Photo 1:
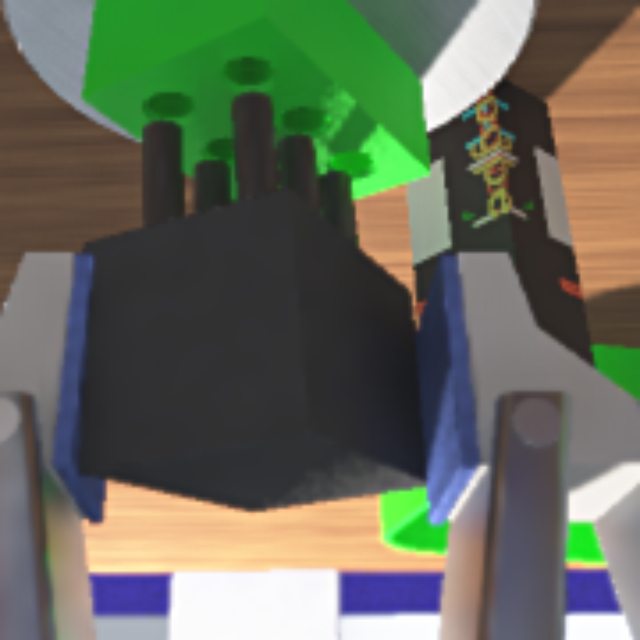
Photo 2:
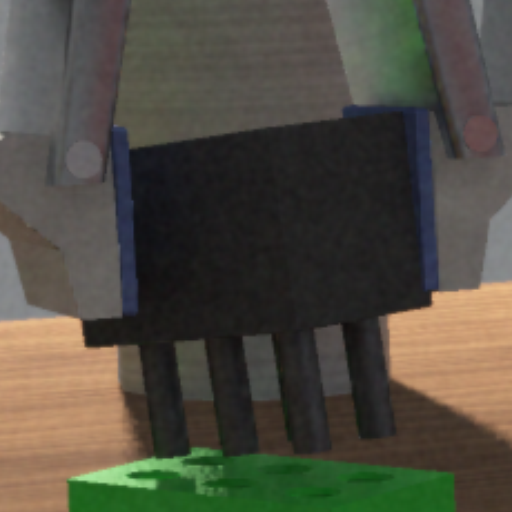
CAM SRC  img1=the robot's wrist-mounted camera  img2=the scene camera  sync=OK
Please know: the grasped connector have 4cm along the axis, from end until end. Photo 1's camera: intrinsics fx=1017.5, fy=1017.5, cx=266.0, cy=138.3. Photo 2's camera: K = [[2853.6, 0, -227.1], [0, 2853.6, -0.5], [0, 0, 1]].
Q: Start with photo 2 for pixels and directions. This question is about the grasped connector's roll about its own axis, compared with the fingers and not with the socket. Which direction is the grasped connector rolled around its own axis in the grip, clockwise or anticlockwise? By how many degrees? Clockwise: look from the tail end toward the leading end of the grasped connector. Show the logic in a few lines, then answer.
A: Across its leading end, its midline runs from [196, 449] to [355, 443]
Square in the fingers, that would run from [236, 442] to [313, 451]
So it's rolled about 26° anticlockwise
So: Anticlockwise, 26°
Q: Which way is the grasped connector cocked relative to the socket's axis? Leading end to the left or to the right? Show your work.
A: Leading end at [273, 446]
30 mm back along its center line: [238, 211]
If it were straight, that would be at [263, 209]
The difference has a component of 25.7 px to the left
At about 7.98 px/mm, that's 25.7 / 7.98 = 3.2 mm
Its tail end leans asin(3.2 / 30) = 6° that way, so its leading end points to the right
So: Right
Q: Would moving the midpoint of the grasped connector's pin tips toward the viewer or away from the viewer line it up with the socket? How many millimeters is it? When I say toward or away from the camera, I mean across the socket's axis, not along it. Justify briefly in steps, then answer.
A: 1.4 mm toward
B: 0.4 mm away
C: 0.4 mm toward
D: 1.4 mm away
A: Photo 2: leading end at [273, 446], socket at [258, 476]
Photo 1: leading end at [253, 155], socket at [265, 138]
Let g be the gap along the axis, d the offset away from photo 2's camera, and s the offset to the right in photo 2
s ≈ 2.1 mm
In photo 2 it looks 3.6 mm out along the axis: 0.98 g + 0.17 d = 3.6
In photo 1 it looks 2.1 mm out along the axis: 0.83 g + 0.53 d - 0.19 s = 2.1
Solving: g = 3.9 mm, d = -1.4 mm
So: D
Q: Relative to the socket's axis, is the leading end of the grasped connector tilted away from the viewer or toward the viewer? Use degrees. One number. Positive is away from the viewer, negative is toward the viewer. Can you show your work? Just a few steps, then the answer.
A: If it were straight, the grasped connector would be seen about 81° from end-on
It's seen about 85° from end-on
Its tail end leans 85 - 81 = 4° away from the viewer, so its leading end points toward the viewer
So: -4
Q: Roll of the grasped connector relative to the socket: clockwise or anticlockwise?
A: Clockwise
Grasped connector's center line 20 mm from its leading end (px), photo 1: [263, 306]
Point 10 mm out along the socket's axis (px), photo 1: [264, 205]
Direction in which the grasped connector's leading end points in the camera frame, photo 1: [-0.07, -0.88, 0.47]
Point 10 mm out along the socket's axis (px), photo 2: [254, 397]
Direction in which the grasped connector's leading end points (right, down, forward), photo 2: [0.14, 0.99, -0.08]
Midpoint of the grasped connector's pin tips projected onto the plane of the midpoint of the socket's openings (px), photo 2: [275, 477]
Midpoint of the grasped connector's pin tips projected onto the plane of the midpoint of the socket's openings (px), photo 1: [253, 129]
